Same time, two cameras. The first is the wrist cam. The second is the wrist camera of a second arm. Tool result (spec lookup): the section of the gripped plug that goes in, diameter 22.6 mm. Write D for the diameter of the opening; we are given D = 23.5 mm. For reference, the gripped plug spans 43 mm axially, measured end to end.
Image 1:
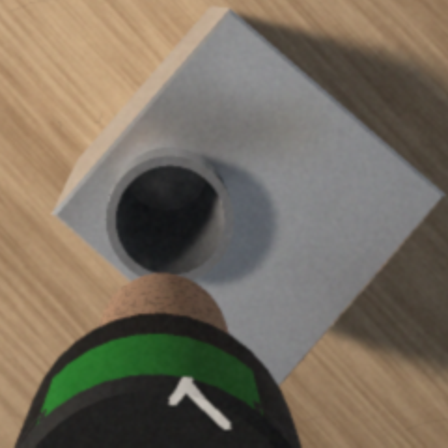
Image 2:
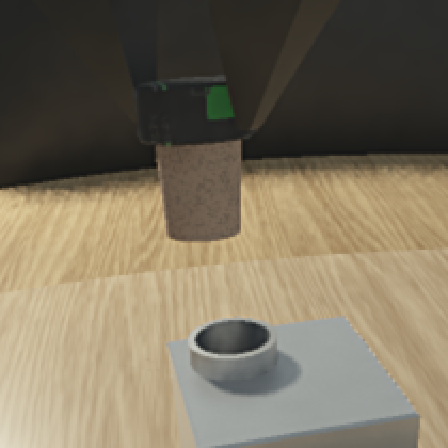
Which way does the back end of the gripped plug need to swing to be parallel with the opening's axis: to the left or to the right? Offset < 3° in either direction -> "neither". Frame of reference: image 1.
neither

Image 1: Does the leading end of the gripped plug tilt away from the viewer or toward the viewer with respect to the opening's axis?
Away

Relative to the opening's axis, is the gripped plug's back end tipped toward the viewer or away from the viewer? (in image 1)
Toward

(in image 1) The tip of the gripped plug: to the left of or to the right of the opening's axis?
Left

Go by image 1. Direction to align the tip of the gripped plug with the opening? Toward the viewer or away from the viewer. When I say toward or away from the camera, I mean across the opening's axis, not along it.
Toward

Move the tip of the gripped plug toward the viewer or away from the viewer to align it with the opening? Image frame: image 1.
Toward
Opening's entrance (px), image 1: (169, 220)
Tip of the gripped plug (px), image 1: (162, 340)
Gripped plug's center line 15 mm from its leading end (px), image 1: (161, 392)
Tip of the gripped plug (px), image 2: (203, 232)
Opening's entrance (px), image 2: (232, 336)
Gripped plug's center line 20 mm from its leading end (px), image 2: (199, 163)
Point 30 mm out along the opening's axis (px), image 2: (225, 246)
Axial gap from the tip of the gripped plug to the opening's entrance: 36 mm
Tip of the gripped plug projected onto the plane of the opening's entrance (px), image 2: (214, 344)
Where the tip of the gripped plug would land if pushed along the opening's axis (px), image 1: (160, 251)

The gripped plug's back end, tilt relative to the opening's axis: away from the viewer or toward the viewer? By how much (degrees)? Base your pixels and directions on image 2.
4° away

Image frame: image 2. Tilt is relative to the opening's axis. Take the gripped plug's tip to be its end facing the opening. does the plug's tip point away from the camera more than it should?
no

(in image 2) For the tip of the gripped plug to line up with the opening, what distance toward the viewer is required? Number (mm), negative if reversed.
-4

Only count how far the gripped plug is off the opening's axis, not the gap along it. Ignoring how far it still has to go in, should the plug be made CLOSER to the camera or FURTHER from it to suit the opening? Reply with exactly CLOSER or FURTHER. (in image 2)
FURTHER
